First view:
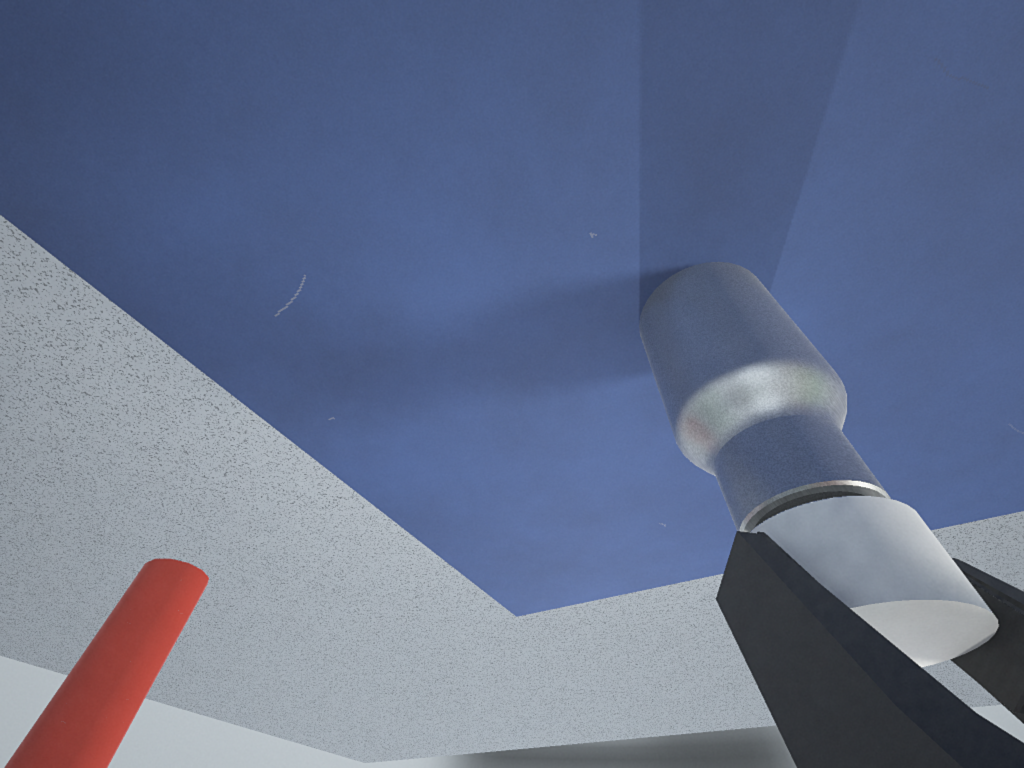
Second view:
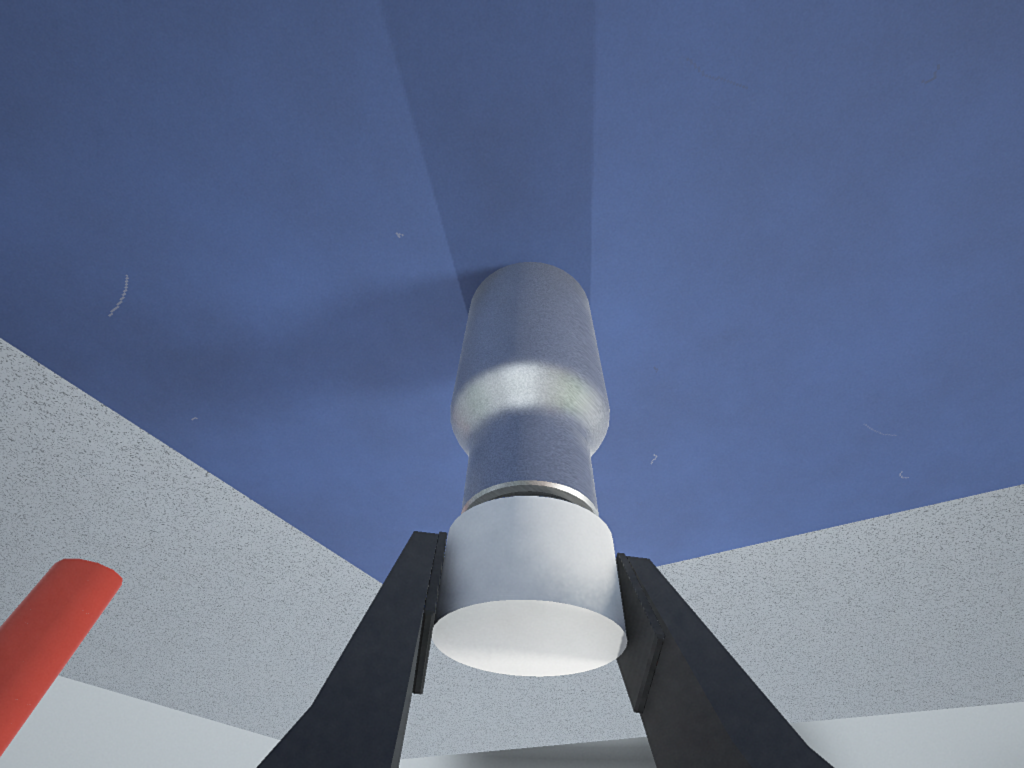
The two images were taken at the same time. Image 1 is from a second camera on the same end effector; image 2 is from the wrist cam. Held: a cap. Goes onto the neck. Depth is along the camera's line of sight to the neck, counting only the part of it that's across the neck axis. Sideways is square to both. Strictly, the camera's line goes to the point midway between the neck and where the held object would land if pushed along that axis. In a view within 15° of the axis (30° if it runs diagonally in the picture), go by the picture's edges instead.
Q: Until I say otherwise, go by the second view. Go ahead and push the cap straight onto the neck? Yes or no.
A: Yes. It's lined up and straight, so push it straight on.
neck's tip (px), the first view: [813, 525]
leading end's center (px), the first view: [824, 544]
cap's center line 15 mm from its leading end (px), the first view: [862, 615]
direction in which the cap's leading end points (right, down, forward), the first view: [0.04, -0.65, 0.76]
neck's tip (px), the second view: [529, 525]
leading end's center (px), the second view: [529, 544]
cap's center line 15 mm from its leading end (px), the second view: [528, 615]
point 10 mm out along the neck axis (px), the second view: [529, 567]
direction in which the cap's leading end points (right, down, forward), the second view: [0.04, -0.65, 0.76]
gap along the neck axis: 4.6 mm
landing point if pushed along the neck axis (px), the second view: [529, 525]
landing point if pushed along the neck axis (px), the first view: [813, 525]

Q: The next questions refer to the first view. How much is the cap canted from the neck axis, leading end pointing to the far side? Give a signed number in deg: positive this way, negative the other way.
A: 0
